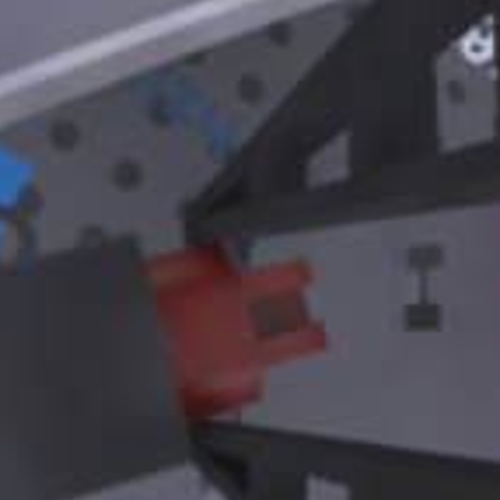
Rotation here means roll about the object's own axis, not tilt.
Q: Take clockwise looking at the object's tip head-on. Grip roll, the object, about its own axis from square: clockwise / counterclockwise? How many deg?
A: Clockwise, 2.1 degrees
